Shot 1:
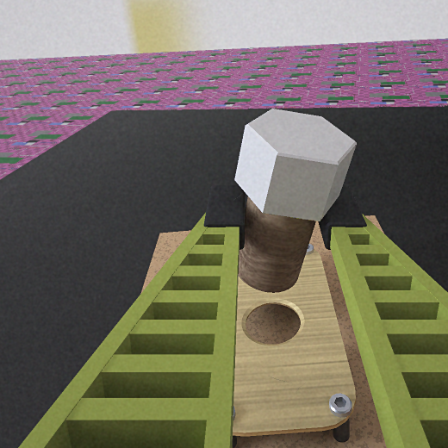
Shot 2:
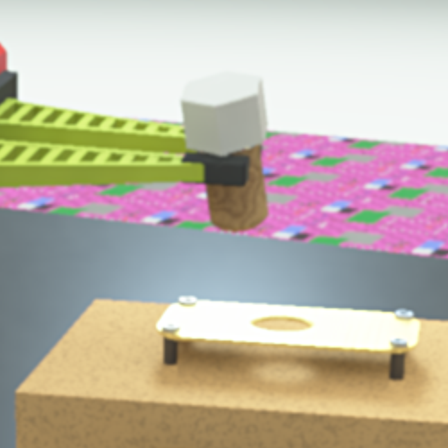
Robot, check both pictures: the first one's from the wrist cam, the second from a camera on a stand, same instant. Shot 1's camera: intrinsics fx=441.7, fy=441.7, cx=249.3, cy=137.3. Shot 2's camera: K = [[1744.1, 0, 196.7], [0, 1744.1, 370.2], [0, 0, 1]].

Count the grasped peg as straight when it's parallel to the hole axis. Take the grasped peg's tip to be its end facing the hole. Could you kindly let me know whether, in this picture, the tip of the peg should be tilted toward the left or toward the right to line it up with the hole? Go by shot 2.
The tip should be tilted toward the left.
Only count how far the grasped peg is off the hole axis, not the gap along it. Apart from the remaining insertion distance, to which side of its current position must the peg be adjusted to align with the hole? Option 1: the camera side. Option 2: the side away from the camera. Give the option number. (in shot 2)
1
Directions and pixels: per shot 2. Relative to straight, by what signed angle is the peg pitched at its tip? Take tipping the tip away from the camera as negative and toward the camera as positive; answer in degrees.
-14°
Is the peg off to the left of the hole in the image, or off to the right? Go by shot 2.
It's off to the left.
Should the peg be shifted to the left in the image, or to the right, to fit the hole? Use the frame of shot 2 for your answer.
It should be shifted to the right.
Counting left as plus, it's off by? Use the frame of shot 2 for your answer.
15.2 mm
